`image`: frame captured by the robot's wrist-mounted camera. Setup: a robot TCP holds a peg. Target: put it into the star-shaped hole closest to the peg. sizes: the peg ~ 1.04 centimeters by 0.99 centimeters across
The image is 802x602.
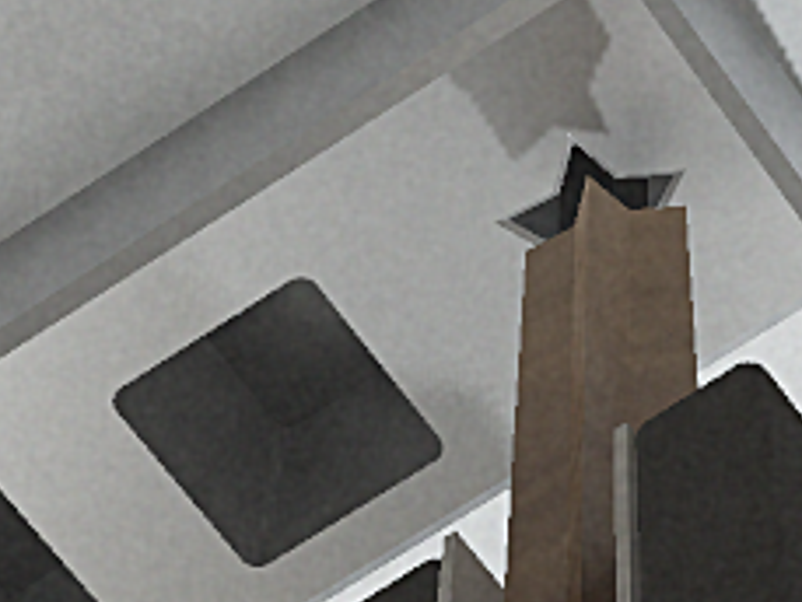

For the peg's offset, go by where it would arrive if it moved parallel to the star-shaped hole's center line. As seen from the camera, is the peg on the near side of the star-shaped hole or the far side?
near
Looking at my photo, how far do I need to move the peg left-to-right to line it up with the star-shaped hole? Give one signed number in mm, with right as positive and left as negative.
-1 mm
